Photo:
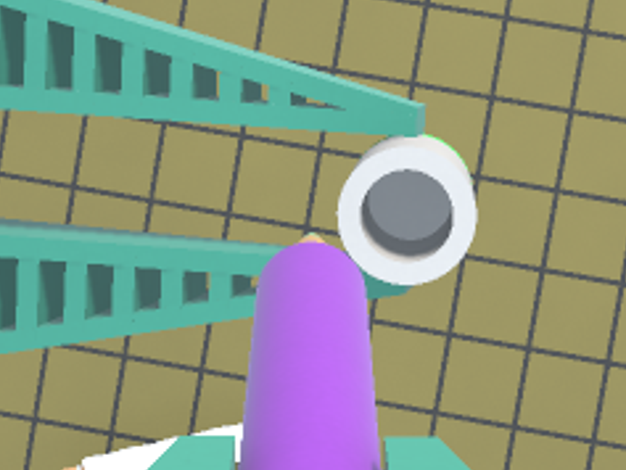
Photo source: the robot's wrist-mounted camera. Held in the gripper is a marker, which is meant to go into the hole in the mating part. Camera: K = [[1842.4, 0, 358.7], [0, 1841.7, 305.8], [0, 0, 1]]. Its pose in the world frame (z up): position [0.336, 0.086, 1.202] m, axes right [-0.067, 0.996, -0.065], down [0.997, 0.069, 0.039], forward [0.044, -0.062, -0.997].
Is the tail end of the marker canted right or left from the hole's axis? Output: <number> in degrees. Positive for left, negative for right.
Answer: -4

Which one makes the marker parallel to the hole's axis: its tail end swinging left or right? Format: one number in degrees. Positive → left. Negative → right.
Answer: 4

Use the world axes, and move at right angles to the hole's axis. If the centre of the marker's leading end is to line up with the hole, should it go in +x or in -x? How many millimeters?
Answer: 0 mm
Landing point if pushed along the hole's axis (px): [325, 214]
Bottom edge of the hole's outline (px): [406, 262]
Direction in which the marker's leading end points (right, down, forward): [-0.02, -0.31, 0.95]
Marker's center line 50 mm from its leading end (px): [310, 383]
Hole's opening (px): [406, 216]

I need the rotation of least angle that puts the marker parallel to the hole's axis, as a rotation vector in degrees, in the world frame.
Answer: [4, -9, 0]

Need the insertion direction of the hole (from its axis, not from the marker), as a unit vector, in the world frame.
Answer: [-0.12, -0.03, -0.99]

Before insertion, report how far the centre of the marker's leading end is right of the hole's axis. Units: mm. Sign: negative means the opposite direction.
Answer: -11

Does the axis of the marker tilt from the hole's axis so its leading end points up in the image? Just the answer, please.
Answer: Yes

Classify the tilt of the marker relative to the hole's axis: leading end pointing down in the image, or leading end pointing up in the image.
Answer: Up
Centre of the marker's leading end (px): [311, 236]

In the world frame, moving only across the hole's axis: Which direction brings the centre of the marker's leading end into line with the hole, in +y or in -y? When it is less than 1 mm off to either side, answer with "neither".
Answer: +y

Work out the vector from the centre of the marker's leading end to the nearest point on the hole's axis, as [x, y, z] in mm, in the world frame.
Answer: [-0.4, 10.7, -0.2]
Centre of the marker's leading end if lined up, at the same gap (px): [402, 239]

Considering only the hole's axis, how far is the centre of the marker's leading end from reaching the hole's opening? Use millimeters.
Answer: Can't tell exactly from nearly end-on: probably 10 to 35 mm. A side view would settle it.
